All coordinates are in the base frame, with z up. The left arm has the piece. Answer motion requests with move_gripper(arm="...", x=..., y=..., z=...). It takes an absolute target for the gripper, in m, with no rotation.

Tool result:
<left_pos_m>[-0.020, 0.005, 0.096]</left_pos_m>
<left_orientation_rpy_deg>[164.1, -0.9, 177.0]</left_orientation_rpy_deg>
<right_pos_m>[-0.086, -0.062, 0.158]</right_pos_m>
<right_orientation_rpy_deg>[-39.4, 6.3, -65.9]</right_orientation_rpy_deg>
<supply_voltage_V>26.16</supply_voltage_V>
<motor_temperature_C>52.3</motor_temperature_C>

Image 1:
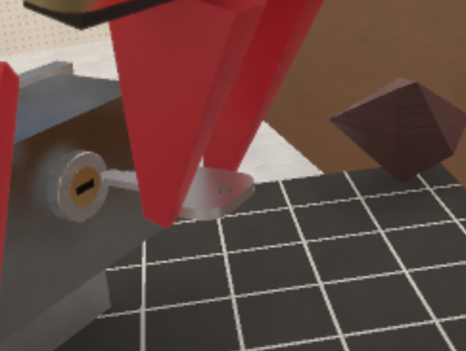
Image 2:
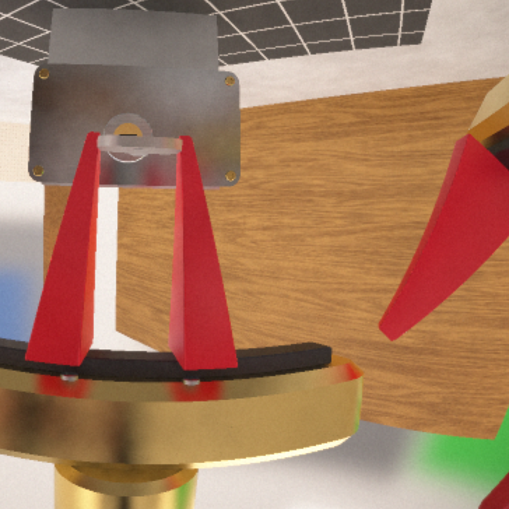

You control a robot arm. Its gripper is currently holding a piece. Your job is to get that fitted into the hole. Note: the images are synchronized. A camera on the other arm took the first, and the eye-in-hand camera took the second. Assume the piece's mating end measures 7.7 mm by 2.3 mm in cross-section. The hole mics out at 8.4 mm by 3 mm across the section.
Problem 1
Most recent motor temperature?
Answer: 52.3 C

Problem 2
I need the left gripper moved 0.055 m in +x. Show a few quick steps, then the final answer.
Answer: Now at [-0.020, 0.005, 0.096]
Move by [0.055, 0.000, 0.000]
x: -0.020 + 0.055 = 0.035
y: 0.005 + 0.000 = 0.005
z: 0.096 + 0.000 = 0.096
So: move_gripper(arm="left", x=0.035, y=0.005, z=0.096)
